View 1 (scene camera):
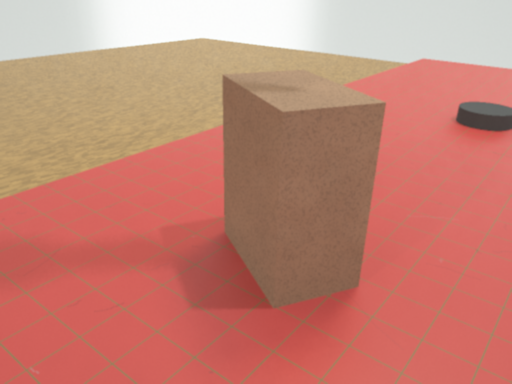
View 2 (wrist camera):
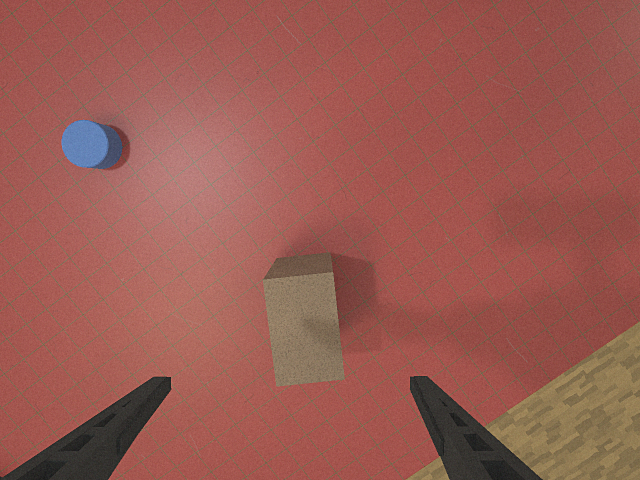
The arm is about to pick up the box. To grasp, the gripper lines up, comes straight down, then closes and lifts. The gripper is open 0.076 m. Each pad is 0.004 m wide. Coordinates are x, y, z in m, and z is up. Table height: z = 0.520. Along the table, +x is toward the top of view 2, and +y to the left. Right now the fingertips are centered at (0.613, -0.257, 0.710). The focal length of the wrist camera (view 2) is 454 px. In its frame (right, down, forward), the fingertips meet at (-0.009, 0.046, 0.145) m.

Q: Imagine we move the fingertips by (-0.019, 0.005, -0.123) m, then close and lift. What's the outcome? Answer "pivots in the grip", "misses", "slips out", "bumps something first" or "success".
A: success

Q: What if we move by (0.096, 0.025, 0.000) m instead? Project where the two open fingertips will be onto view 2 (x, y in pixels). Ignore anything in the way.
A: (75, 72) and (332, 71)

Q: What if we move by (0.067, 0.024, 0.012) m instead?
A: (62, 168) and (337, 167)

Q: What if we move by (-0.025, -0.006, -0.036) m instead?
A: (218, 405) and (406, 405)

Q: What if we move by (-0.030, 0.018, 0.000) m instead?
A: (118, 470) and (351, 469)

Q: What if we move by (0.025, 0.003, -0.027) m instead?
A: (184, 287) and (388, 286)

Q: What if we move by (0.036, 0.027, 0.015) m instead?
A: (51, 280) and (326, 280)

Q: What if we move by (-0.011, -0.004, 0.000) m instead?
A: (185, 415) and (421, 415)
